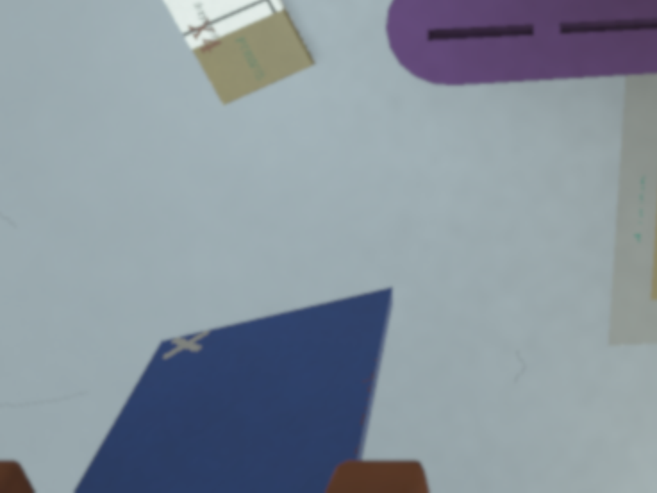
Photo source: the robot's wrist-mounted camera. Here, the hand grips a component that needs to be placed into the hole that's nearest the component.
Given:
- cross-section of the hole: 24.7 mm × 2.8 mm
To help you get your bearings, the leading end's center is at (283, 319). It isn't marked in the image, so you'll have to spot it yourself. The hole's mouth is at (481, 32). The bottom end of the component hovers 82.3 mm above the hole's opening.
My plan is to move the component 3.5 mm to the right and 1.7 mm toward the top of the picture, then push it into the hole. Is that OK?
No. Swing the component's back end 12° to the left, pivoting on its leading end. Then make that move, and push it straight in.

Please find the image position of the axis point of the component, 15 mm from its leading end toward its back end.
(238, 434)

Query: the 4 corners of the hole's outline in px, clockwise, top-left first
(427, 29), (533, 24), (533, 35), (427, 40)
